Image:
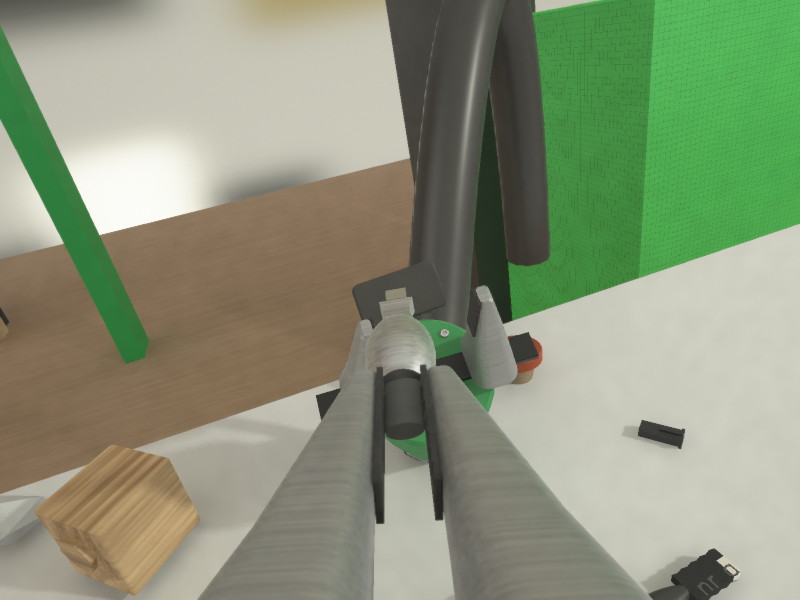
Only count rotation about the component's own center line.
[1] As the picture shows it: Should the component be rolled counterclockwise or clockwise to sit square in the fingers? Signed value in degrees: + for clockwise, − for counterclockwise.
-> 7
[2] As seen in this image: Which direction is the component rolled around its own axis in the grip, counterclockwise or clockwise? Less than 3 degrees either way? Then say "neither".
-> Counterclockwise
